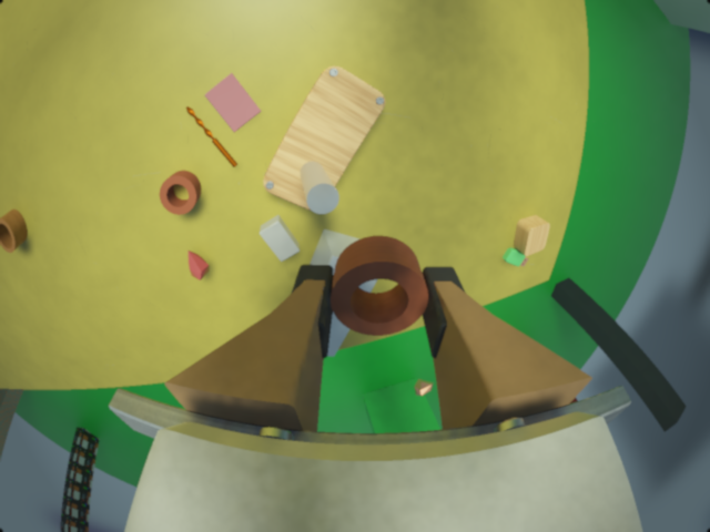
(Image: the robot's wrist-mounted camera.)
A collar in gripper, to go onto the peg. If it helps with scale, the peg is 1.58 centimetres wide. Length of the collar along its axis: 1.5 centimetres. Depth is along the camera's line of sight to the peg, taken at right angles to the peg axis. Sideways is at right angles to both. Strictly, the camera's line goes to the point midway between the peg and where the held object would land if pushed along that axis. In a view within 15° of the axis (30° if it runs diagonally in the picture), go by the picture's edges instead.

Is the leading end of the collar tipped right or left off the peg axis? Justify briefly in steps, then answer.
Leading end at (377, 273)
10 mm back along its center line: (378, 292)
If it were straight, that would be at (387, 292)
The difference has a component of 8.0 px left
At about 3.41 px/mm, that's 8.0 / 3.41 = 2.3 mm
Its back end leans asin(2.3 / 10) = 13° that way, so its leading end points right
Final answer: Right

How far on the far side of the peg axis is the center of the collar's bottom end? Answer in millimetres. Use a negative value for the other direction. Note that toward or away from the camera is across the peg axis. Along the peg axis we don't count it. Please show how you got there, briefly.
Leading end at (377, 273), peg at (323, 199)
Gap along the axis ≈ 57.0 mm
Pushed straight on, it lands at (341, 207)
Its miss has a component of 15.5 px to the far side
Scale that way ≈ 1.87 px/mm
Offset = 15.5 / 1.87 = 8.3 mm
Final answer: 8.3
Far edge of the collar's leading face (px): (389, 303)
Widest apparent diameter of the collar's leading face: 84 px
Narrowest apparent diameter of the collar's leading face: 70 px
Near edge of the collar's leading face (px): (362, 237)
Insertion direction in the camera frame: [-0.24, -0.55, 0.80]
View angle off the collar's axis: 35 deg
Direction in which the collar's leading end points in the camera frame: [0.02, -0.55, 0.84]
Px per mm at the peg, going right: 2.1
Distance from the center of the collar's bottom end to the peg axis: 10.4 mm
